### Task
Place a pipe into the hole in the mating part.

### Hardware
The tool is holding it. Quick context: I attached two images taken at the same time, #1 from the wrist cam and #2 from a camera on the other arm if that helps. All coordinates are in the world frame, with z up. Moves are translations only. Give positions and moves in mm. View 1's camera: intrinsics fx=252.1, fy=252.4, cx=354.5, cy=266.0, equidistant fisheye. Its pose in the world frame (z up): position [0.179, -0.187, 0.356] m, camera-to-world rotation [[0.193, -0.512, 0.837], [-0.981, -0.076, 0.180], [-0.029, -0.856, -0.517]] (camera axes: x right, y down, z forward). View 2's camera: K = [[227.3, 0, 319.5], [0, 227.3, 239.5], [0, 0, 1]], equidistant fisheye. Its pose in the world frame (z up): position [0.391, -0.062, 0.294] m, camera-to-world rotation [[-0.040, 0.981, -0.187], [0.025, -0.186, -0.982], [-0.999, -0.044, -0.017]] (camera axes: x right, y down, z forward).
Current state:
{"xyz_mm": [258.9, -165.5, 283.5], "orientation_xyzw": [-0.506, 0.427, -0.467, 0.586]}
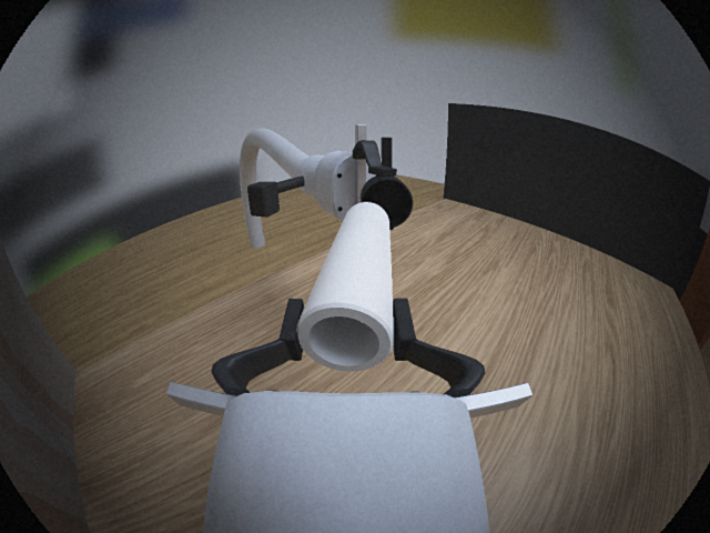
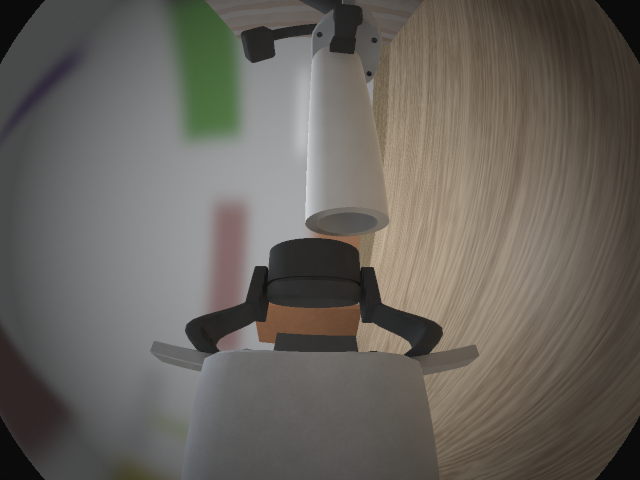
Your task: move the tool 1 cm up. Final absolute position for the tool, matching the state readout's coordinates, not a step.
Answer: [258.9, -165.5, 293.5]
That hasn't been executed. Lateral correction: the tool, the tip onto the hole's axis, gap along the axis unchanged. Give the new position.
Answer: [262.8, -182.7, 297.5]
